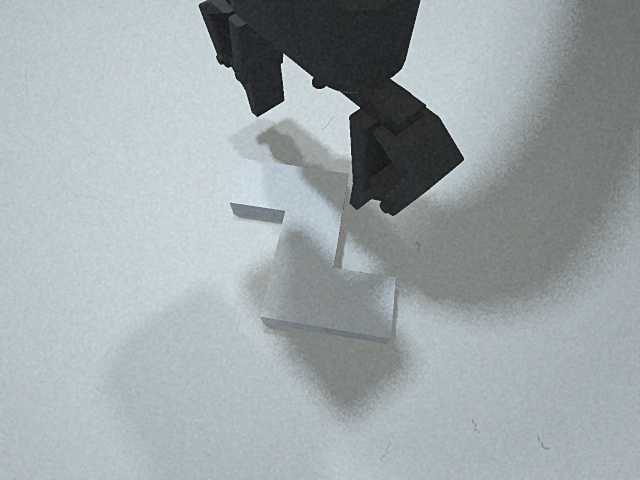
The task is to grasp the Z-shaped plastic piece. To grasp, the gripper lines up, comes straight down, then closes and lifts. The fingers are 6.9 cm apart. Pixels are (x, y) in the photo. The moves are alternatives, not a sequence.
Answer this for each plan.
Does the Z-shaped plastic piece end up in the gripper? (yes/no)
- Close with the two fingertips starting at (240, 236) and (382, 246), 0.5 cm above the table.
yes
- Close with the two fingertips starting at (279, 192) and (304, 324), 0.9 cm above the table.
no
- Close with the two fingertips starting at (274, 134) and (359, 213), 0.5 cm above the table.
no
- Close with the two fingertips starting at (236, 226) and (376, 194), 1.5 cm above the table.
no
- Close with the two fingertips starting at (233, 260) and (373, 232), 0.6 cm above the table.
yes
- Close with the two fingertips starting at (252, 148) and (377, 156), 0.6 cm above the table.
no
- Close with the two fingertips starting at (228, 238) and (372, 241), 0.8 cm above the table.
yes
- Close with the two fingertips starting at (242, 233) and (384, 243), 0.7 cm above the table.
yes
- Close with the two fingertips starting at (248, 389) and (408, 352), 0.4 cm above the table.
no
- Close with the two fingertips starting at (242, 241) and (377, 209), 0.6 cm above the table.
yes
